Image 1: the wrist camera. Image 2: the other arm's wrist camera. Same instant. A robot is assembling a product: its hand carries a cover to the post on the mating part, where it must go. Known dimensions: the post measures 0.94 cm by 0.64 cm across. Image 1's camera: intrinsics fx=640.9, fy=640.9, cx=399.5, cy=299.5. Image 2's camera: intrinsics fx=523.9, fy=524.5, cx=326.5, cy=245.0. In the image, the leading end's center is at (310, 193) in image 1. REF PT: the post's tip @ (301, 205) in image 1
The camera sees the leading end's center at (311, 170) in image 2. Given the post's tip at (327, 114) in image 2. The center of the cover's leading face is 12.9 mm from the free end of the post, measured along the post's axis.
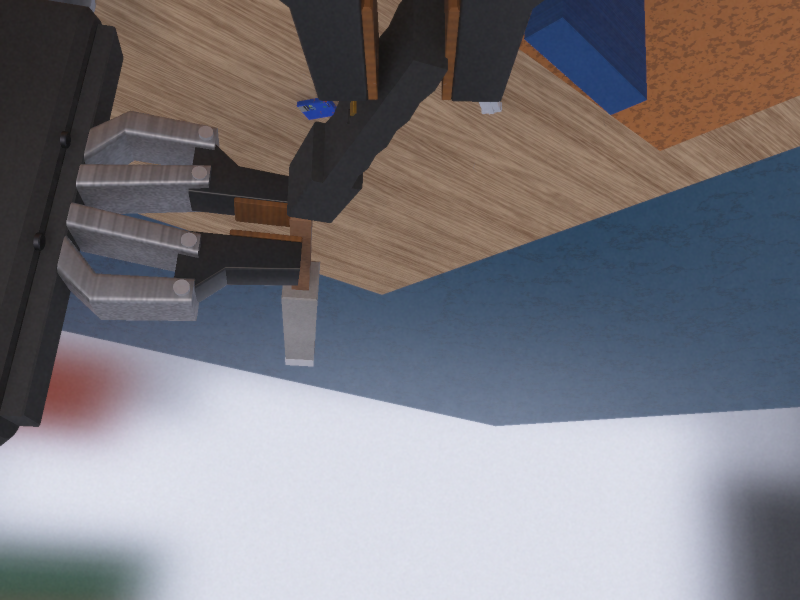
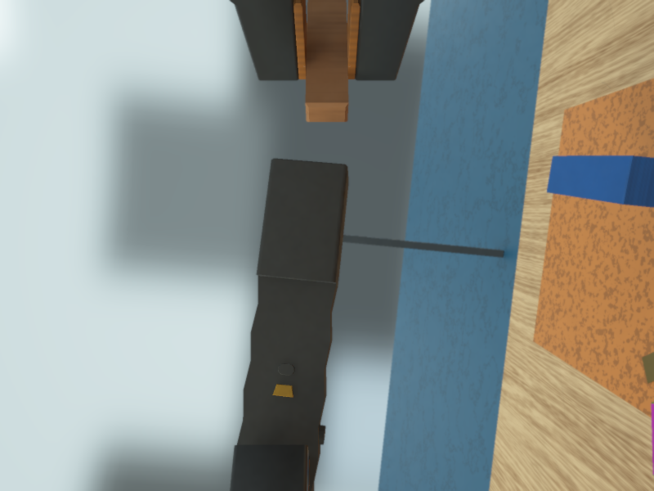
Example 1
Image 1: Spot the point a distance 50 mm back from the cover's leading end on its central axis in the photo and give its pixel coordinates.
(377, 101)

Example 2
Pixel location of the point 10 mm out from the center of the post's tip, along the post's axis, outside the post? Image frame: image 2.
(327, 152)

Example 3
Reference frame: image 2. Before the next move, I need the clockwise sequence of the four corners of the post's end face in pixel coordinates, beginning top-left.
(308, 107), (345, 107), (344, 122), (309, 122)

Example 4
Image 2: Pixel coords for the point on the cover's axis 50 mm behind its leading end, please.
(284, 408)

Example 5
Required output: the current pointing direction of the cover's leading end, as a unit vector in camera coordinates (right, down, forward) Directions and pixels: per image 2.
[0.11, -0.98, 0.16]

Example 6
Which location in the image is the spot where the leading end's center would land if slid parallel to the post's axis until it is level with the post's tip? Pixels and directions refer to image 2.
(312, 122)

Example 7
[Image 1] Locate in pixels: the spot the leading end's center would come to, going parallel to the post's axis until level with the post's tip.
(310, 216)

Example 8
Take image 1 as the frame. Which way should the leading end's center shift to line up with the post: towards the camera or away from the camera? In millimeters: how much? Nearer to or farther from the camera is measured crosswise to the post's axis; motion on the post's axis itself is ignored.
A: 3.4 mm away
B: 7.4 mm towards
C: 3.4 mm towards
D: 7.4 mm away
A

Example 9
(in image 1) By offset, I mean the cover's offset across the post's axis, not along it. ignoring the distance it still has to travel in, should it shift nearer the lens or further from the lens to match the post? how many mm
further from the lens, 3.4 mm

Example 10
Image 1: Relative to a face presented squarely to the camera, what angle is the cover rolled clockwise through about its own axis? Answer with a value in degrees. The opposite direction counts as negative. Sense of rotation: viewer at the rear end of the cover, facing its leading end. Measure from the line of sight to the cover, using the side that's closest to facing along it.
-30

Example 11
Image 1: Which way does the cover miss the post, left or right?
right

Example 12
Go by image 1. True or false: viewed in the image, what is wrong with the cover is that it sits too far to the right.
True

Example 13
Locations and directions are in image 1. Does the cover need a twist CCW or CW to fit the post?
It needs a 3° twist CW.

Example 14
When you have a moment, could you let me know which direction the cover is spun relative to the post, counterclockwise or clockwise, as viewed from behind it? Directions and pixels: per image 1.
Counterclockwise

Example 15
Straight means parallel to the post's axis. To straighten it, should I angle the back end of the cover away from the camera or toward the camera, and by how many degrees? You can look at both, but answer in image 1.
Away from the camera, 7 degrees

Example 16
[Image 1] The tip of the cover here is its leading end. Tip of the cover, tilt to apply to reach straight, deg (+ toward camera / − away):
7°

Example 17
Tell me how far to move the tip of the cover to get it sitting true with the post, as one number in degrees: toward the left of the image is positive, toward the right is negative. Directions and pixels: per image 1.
-15°

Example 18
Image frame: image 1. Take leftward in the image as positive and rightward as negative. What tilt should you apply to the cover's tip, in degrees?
-15°
